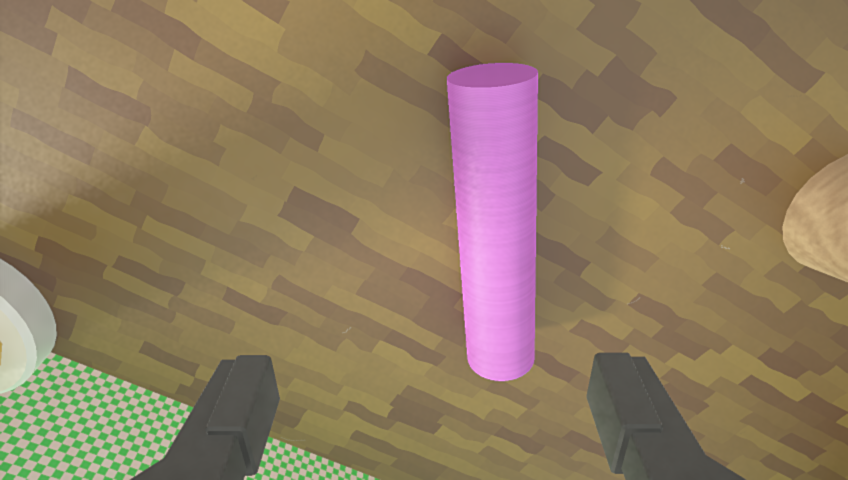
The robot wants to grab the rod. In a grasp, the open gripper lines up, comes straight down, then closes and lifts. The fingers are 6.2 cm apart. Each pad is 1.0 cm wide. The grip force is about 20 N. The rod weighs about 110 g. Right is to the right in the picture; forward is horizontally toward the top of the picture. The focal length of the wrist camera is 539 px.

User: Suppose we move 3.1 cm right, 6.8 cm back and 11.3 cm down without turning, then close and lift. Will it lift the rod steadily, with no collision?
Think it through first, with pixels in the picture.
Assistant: Open fingertips: [429, 300] and [570, 299]
Their height above the table: 3.1 cm
Way in: clear.
The fingers overlap it by 0.3 cm from their tips.
They meet a corner or a slope.
That's too steep for friction to hold.
Answer: No
